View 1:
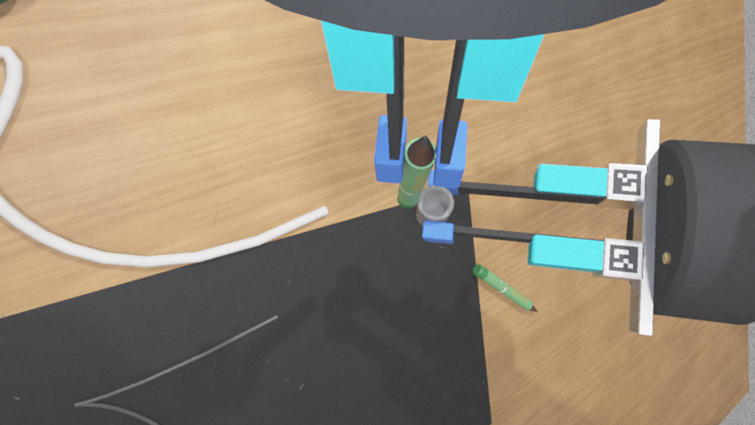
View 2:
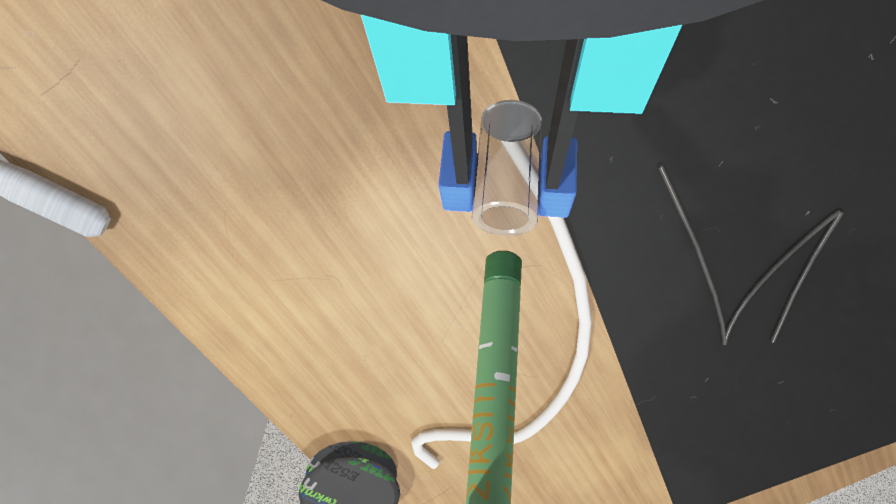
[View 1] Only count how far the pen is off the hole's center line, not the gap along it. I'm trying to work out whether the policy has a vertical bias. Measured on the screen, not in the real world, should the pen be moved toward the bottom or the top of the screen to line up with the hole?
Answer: Bottom
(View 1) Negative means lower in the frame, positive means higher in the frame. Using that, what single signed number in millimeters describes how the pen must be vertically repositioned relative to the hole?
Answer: -1 mm
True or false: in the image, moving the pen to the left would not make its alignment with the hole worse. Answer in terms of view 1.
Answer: False
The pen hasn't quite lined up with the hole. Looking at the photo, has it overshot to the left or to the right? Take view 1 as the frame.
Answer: It has overshot to the left.
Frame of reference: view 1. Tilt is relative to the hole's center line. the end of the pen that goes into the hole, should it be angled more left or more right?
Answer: right
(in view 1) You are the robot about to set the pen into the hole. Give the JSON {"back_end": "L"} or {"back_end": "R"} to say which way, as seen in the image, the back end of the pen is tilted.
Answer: {"back_end": "R"}
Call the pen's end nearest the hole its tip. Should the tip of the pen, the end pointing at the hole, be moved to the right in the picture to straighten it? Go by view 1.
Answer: Yes
